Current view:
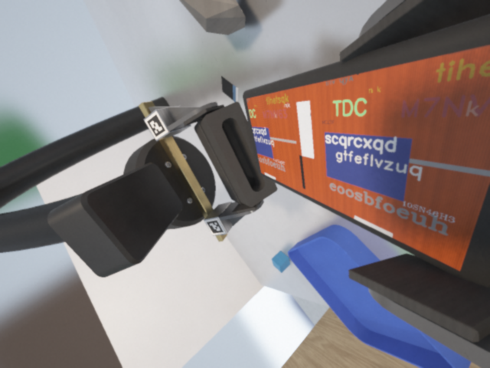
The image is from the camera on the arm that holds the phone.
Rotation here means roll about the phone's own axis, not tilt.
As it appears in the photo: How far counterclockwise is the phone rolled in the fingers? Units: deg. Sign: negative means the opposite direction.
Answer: +19

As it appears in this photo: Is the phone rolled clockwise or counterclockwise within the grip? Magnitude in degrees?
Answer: 19° counterclockwise

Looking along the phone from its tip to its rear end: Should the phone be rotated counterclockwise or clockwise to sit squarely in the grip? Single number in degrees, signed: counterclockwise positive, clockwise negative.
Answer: +19

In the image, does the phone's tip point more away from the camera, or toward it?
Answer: Away
